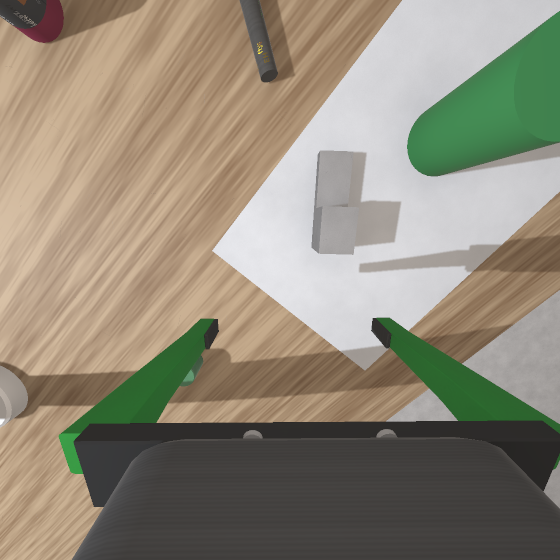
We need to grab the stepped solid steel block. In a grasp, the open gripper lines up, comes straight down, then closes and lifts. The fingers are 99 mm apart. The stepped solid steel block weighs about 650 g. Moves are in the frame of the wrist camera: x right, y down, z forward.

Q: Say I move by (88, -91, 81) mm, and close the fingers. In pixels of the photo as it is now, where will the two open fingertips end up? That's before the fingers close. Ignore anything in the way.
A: (327, 218) and (425, 218)

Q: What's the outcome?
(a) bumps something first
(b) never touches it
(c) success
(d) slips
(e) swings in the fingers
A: a

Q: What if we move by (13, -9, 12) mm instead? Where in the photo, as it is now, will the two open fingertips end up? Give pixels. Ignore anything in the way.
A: (241, 308) and (382, 307)

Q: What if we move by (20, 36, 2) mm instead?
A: (249, 379) and (400, 378)

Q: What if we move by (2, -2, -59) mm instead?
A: (179, 351) and (440, 350)
